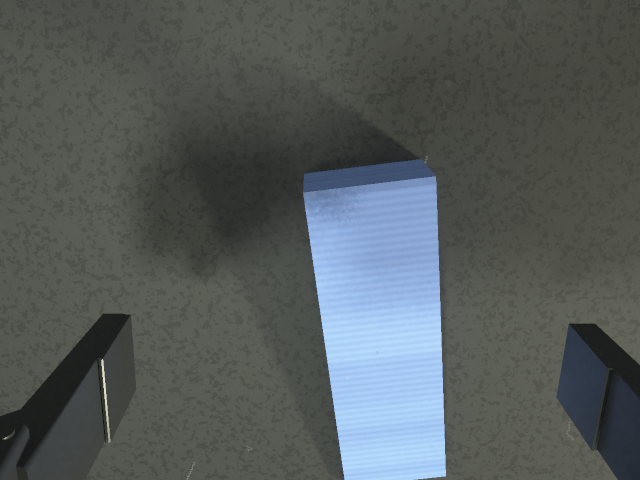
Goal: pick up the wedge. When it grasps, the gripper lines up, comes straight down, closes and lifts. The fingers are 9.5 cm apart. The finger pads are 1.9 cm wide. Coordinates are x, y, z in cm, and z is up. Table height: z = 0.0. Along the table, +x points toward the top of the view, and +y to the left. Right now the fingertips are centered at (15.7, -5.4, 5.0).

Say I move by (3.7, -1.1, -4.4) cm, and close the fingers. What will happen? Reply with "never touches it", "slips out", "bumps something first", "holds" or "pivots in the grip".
holds
